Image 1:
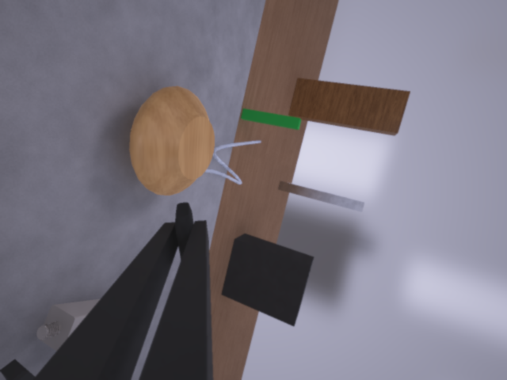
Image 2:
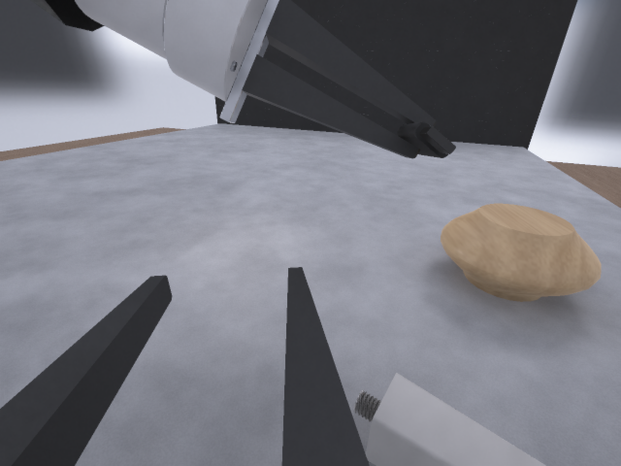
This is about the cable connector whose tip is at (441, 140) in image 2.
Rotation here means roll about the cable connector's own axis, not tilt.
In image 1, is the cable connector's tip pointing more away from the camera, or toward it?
away

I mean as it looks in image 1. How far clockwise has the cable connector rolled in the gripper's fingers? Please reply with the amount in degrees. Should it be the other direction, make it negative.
-10

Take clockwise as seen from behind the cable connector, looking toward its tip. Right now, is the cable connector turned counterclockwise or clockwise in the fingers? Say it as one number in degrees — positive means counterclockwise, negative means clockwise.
10

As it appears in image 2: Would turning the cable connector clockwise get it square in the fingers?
no
